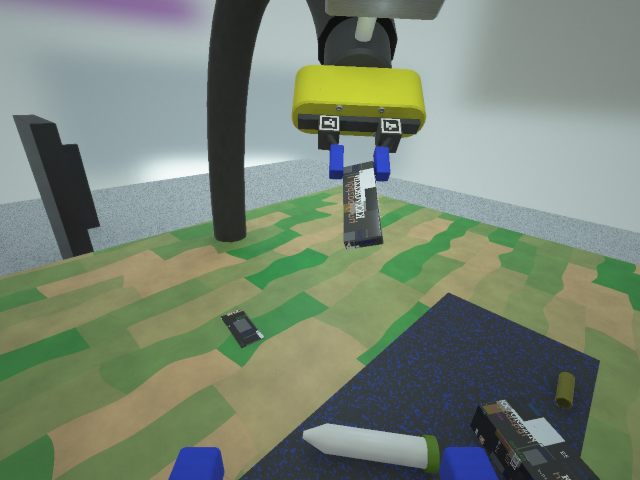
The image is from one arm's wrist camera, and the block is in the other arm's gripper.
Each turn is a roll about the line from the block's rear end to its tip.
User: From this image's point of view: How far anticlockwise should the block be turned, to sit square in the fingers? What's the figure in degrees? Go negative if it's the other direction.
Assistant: -18

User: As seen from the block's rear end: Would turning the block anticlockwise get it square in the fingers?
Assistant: Yes

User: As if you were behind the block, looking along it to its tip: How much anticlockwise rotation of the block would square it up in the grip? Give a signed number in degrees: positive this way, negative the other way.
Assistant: 18
